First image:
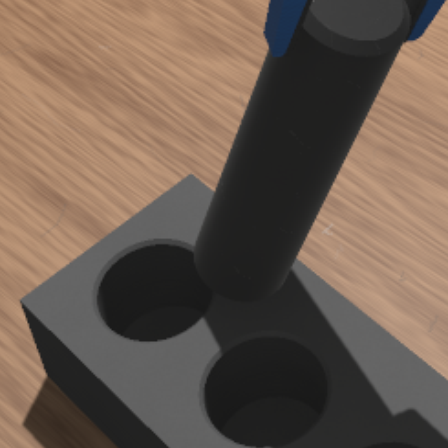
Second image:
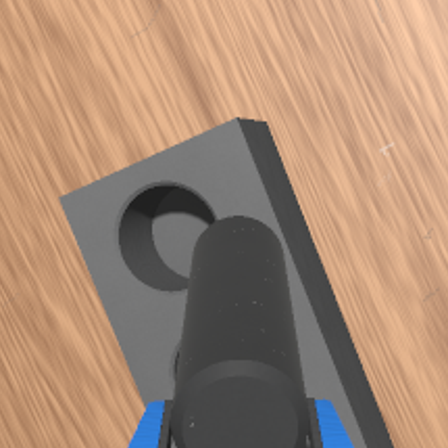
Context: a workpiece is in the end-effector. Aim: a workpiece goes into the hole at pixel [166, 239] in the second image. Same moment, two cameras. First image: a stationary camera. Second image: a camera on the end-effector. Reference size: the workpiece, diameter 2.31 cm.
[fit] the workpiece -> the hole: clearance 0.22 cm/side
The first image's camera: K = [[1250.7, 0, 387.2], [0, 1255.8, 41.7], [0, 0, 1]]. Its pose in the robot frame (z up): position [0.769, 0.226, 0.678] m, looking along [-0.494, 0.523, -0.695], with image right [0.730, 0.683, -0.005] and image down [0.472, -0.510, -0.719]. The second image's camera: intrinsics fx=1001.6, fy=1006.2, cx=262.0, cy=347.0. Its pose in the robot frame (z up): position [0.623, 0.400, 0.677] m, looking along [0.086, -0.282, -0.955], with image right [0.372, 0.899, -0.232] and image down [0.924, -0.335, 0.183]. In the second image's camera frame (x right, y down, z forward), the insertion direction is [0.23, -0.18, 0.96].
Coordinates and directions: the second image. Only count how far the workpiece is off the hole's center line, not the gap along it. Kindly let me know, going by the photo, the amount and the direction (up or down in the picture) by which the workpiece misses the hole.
Down, 10 mm

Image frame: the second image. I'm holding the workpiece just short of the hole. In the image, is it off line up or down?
down

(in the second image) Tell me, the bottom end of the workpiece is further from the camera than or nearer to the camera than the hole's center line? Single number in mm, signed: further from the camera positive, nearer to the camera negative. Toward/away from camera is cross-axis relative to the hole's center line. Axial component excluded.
-18

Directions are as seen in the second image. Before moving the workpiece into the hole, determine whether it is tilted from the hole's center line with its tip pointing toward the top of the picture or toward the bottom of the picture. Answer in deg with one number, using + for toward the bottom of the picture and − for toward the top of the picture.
-15

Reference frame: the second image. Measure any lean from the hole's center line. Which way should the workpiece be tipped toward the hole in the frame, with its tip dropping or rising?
dropping

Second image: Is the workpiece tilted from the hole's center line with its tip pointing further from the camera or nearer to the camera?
further

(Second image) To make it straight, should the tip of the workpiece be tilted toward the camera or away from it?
The tip should be tilted 11° toward the camera.
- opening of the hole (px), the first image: (155, 288)
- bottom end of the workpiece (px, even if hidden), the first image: (240, 262)
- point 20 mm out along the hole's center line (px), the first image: (143, 237)
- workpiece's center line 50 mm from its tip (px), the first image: (293, 140)
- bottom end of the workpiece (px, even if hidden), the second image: (238, 258)
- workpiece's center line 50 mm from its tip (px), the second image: (239, 330)
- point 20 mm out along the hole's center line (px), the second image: (140, 245)
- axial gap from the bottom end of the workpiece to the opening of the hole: 4 mm
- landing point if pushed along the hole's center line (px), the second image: (242, 257)
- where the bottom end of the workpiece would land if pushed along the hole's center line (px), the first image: (241, 272)

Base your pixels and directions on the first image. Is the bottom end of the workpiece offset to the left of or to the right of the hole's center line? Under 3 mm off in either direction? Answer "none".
right

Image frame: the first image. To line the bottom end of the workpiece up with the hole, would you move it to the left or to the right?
left
